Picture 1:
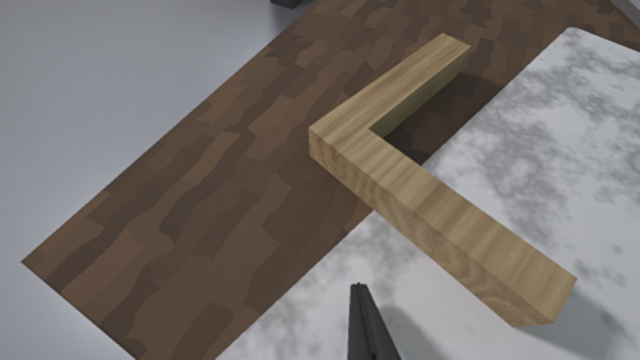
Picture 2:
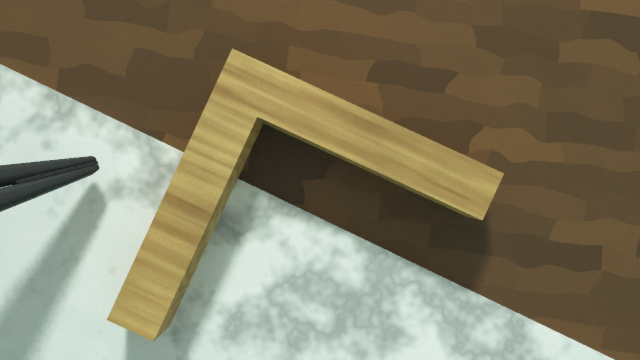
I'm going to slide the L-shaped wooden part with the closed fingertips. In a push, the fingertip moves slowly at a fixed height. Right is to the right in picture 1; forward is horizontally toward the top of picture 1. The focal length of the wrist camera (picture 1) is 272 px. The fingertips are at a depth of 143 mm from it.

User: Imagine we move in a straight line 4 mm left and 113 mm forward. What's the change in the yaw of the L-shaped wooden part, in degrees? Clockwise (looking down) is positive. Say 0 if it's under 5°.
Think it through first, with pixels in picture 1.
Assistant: The push goes from [357, 290] to [341, 129].
In picture 1, it goes mostly up.
The center of mass is at [409, 143]. Projected to the push's height, it's at [407, 147].
The push's line passes left of the center of mass.
Pushing up, left of the center of mass, turns it clockwise.
Answer: 13

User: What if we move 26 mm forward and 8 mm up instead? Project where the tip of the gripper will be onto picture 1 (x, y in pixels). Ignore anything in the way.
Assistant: [356, 238]
